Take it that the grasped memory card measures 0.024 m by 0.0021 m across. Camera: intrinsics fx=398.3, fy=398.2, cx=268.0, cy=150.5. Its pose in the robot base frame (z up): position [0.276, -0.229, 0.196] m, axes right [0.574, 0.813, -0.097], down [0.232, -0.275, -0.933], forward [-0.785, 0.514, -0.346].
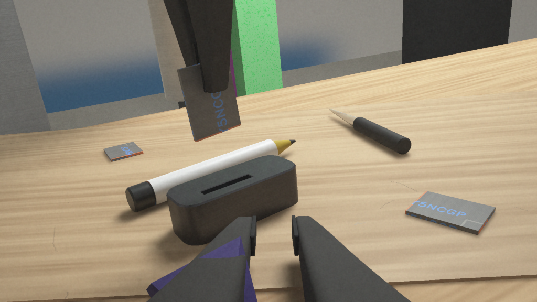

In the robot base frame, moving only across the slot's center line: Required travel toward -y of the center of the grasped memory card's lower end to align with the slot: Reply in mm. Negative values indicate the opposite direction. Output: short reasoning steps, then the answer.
Move to the right ≈ 0.5 mm, along [0.44, 0.90, 0.00]
Move away from the viewer ≈ 0.2 mm, along [-0.90, 0.44, 0.00]
y: 0.5 × 0.9 + 0.2 × 0.44 = 0.5 mm
Answer: -0.5
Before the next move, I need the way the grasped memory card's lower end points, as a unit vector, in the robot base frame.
[0.01, 0.07, -1.00]
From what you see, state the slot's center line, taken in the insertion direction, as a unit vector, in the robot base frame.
[0.00, 0.00, -1.00]
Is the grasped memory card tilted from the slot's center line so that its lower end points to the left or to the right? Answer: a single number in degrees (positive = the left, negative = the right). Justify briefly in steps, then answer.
Lower end at (218, 133)
10 mm back along its center line: (213, 112)
If it were straight, that would be at (215, 111)
The difference has a component of 1.5 px to the left
At about 2.26 px/mm, that's 1.5 / 2.26 = 0.7 mm
Its rear end leans asin(0.7 / 10) = 4° that way, so its lower end points to the right
Answer: -4
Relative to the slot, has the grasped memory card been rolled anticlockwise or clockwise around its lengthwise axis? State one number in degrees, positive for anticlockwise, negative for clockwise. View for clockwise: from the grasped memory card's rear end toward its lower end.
2
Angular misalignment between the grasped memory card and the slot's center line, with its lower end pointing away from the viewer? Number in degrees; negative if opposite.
1
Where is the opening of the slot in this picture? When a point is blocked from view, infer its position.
(227, 183)
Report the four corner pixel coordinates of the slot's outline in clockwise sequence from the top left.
(200, 191), (247, 174), (252, 176), (204, 194)
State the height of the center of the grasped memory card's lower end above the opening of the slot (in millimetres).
25.6 mm
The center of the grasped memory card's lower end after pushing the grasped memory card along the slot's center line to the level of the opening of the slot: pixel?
(226, 184)
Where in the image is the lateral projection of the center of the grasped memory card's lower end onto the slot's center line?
(219, 132)
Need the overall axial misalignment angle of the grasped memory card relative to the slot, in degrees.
4°
